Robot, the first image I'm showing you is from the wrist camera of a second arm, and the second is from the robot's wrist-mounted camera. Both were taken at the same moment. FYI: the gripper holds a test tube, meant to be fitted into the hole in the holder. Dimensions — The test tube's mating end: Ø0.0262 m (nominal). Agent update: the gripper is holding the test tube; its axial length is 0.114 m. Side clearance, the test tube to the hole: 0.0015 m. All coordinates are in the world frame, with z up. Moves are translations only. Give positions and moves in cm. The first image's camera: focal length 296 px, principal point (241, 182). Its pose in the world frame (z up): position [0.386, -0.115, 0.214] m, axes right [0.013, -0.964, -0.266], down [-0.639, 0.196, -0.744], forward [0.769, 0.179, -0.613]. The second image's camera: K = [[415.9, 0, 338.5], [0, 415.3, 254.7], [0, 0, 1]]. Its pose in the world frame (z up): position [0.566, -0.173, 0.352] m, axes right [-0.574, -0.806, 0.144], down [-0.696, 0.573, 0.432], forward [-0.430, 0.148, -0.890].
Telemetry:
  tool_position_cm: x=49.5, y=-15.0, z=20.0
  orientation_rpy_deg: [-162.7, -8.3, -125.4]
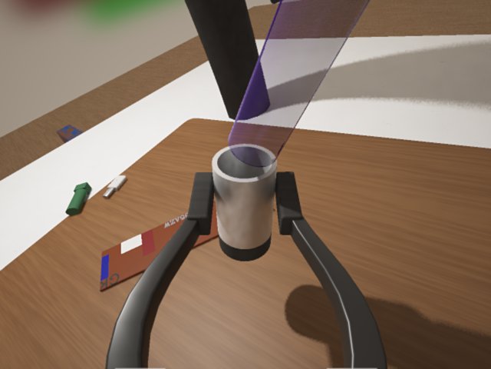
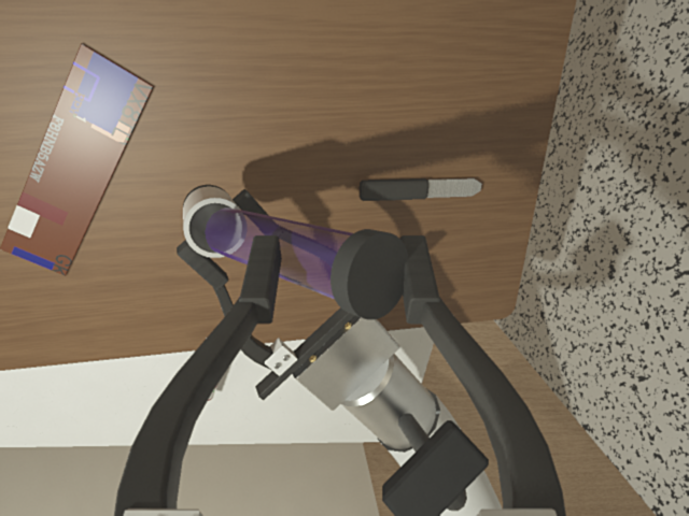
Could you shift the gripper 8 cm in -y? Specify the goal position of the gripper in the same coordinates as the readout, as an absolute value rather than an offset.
x=49.5, y=-23.0, z=20.0
